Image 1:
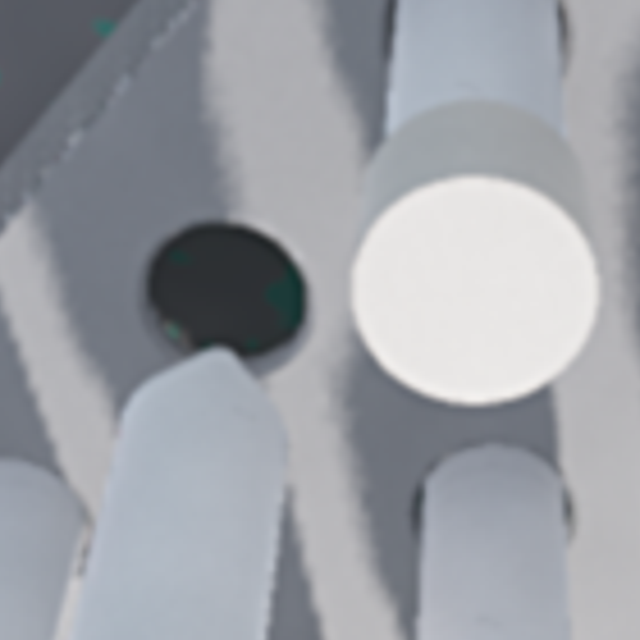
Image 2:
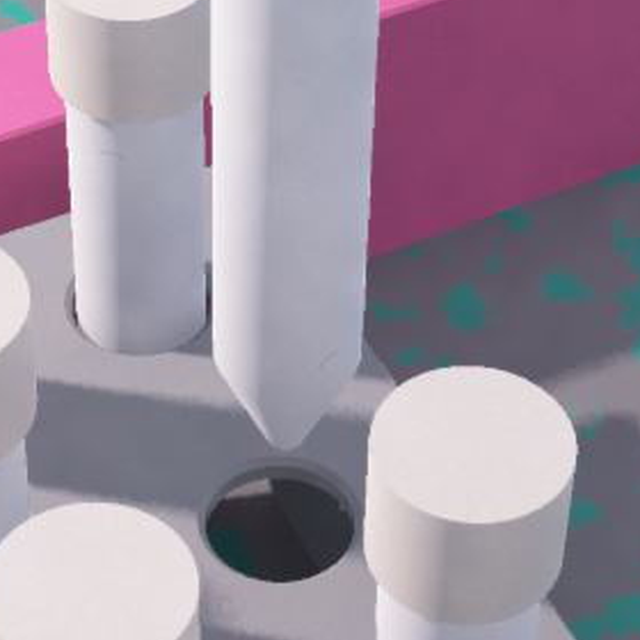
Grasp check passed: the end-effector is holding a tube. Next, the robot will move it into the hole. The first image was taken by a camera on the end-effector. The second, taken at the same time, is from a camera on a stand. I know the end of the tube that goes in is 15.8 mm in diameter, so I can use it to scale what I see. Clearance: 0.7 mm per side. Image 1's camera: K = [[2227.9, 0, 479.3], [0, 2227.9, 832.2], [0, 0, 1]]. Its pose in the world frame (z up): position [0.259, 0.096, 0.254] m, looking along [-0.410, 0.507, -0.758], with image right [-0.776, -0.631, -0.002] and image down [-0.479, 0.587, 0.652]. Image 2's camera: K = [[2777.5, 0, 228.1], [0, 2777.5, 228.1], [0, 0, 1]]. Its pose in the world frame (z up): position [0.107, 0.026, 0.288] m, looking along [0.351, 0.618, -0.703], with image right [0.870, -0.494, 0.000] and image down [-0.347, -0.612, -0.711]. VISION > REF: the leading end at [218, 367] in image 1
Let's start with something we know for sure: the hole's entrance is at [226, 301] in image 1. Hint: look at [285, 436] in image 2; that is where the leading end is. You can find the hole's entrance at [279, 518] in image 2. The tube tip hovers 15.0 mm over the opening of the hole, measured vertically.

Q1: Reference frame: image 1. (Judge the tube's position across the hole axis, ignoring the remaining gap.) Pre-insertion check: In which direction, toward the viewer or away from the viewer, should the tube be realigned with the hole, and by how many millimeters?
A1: Away from the viewer, 1 mm
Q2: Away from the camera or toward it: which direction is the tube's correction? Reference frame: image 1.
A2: Away from the camera.
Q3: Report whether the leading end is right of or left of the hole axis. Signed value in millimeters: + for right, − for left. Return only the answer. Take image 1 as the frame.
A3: 0
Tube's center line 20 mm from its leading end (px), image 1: [198, 474]
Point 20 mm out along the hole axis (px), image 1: [208, 398]
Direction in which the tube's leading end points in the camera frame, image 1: [0.00, -0.65, 0.76]
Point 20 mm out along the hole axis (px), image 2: [282, 401]
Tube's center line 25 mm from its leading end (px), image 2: [289, 277]
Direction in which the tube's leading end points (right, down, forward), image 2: [0.00, 0.71, 0.70]
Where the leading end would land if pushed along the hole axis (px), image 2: [283, 523]
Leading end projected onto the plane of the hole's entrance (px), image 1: [232, 295]
